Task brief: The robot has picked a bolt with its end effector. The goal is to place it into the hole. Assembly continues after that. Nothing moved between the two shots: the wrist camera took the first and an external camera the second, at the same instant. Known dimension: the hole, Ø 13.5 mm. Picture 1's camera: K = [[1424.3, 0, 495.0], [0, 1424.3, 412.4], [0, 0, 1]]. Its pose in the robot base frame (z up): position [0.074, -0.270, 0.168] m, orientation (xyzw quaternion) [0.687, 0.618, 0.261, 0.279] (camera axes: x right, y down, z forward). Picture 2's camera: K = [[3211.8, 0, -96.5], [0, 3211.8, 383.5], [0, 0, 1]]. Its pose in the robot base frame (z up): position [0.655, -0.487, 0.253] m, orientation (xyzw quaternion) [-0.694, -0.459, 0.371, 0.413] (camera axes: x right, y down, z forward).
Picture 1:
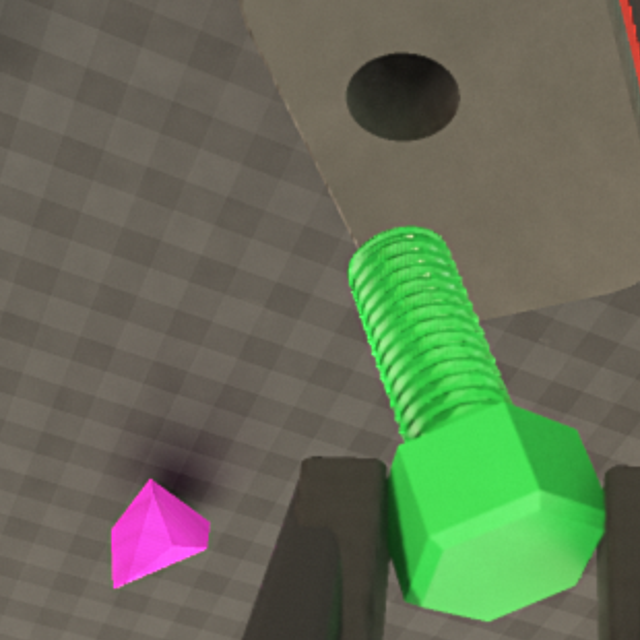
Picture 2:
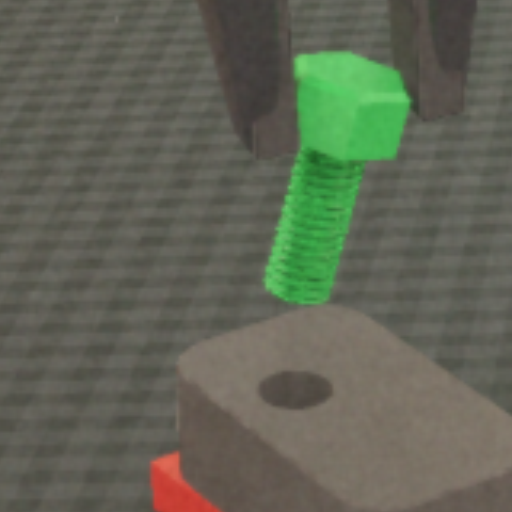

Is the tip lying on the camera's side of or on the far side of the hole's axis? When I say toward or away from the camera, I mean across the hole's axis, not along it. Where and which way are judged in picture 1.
far side
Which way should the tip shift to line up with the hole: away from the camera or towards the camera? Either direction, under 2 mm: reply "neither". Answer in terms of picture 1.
towards
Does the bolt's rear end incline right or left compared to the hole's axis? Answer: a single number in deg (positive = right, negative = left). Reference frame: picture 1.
15
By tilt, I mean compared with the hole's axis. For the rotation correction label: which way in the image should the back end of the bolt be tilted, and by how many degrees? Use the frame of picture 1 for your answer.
Left, 15°
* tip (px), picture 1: (397, 262)
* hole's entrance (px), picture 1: (403, 98)
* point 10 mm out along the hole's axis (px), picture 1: (404, 156)
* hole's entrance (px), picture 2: (295, 389)
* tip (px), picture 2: (296, 290)
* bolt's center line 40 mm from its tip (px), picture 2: (352, 79)
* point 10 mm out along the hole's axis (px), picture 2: (294, 341)
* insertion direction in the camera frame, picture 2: [0.07, 0.86, 0.50]
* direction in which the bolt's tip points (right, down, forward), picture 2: [-0.18, 0.87, 0.45]
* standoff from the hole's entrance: 23 mm
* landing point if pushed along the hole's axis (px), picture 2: (296, 401)
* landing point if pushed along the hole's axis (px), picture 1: (395, 125)
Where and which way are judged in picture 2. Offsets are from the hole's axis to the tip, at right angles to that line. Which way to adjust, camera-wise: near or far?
Far.
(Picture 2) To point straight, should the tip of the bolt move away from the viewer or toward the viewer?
away
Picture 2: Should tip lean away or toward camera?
away
